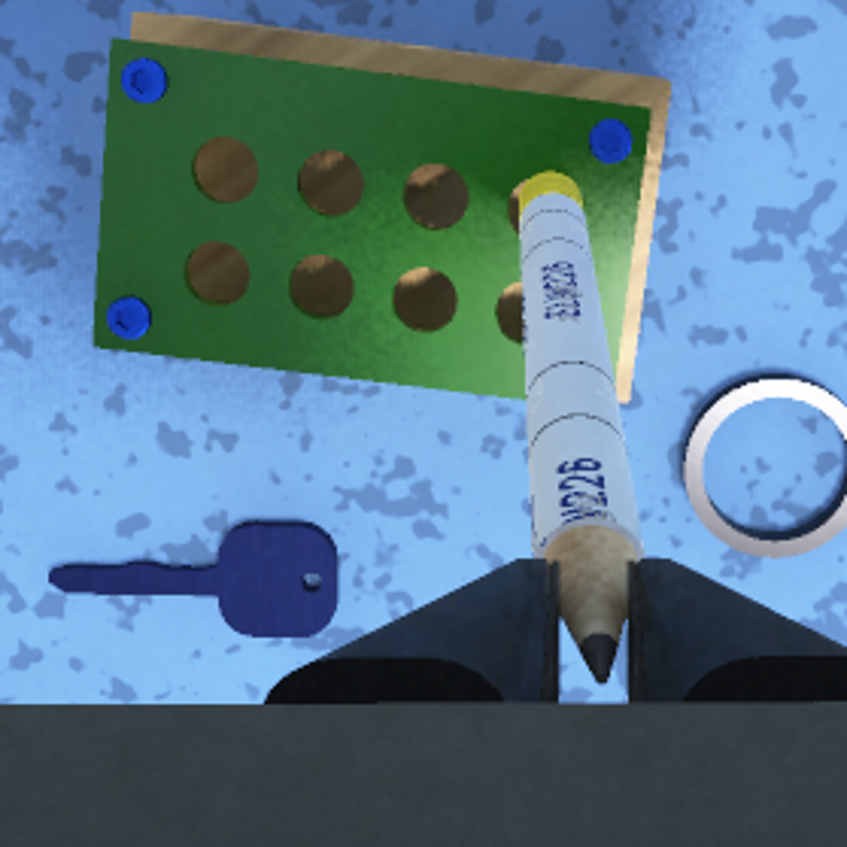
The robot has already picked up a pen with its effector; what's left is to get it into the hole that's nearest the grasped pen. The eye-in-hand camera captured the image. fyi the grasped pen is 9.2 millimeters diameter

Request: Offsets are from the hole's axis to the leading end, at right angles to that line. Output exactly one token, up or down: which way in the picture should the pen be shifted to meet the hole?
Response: down
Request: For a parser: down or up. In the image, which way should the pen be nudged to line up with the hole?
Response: down
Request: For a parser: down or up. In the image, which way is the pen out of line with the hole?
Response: up
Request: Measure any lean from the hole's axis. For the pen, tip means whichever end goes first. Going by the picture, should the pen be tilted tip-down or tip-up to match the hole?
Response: tip-down
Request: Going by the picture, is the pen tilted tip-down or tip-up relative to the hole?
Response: tip-up
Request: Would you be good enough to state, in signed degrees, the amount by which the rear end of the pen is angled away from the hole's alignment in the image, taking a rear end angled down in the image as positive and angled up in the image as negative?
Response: +10°
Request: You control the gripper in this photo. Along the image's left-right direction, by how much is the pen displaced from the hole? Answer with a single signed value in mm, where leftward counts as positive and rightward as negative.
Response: -1.7 mm
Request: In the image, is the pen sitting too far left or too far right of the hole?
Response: Right
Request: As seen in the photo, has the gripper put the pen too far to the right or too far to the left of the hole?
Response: It has put it too far to the right.
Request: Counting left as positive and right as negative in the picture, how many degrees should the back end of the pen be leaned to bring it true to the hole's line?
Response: 3°
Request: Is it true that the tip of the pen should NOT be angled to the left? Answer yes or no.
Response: yes
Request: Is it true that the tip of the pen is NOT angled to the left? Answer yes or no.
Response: no
